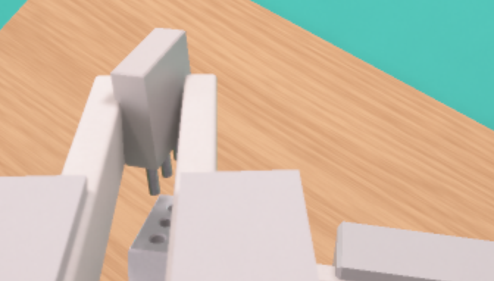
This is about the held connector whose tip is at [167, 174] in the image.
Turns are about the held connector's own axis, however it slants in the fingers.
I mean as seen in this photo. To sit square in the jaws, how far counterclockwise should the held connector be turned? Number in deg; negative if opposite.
+22
